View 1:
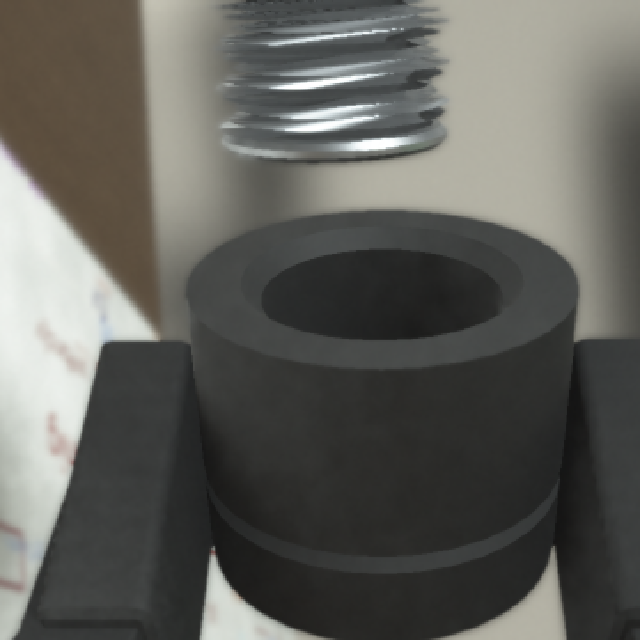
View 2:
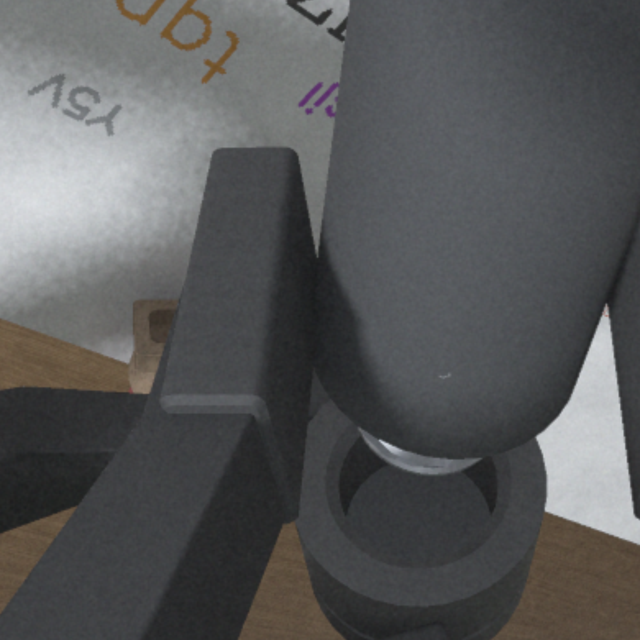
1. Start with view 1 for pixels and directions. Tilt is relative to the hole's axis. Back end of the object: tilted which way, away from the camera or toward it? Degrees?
Away from the camera, 7°

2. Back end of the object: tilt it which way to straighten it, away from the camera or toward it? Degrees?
Toward the camera, 7°

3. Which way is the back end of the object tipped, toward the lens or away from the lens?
Away from the lens

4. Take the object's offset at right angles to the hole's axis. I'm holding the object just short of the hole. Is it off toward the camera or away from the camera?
It's off away from the camera.

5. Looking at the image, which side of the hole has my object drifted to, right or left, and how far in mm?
Left, 3.1 mm
